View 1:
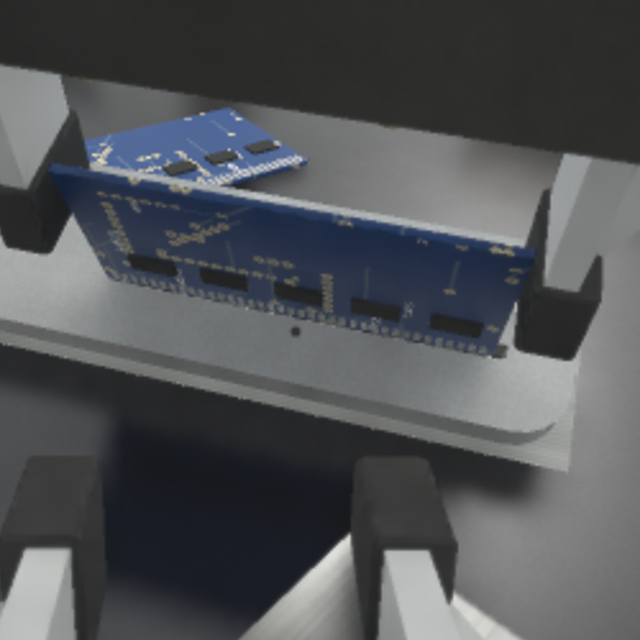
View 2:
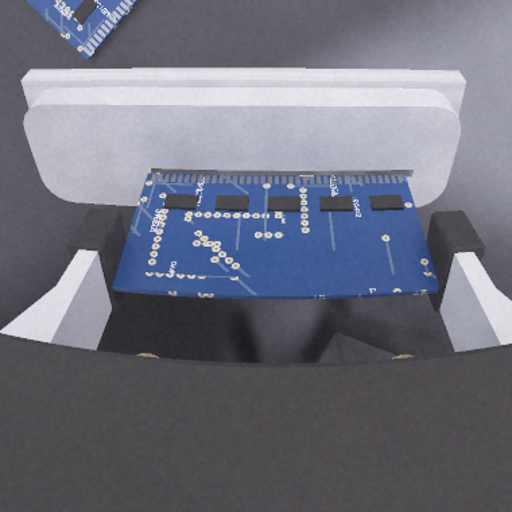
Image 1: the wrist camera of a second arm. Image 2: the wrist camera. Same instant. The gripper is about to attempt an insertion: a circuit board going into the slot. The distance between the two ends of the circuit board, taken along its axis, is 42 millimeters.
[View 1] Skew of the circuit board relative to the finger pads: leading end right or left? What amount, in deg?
0°

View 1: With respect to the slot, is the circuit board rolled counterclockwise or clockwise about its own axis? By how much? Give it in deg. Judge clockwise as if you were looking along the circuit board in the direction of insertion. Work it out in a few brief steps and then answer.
Across its leading end, its midline runs from (116, 275) to (483, 350)
Matched to the slot, that would run from (116, 275) to (483, 350)
So it's rolled about 0°
=> 0°

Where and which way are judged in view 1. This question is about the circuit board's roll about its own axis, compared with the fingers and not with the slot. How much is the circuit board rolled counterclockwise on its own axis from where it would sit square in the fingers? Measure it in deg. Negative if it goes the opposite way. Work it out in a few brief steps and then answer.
Across its leading end, its midline runs from (116, 275) to (483, 350)
Square in the fingers, that would run from (116, 275) to (483, 350)
So it's rolled about 0°
=> 0
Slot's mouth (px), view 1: (301, 310)
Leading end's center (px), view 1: (292, 311)
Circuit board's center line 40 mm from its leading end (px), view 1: (279, 214)
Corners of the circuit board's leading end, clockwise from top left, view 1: (118, 272), (484, 346), (483, 354), (115, 279)
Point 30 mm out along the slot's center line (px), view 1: (293, 243)
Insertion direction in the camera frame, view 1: [0.11, 0.45, 0.89]
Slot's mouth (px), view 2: (282, 175)
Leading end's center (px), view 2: (276, 177)
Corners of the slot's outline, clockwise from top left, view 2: (152, 169), (411, 170), (409, 177), (153, 176)
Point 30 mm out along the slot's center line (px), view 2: (282, 255)
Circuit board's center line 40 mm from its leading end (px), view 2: (275, 289)
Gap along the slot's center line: 0.1 mm
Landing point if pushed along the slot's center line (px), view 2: (276, 176)
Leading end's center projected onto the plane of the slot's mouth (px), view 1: (292, 311)
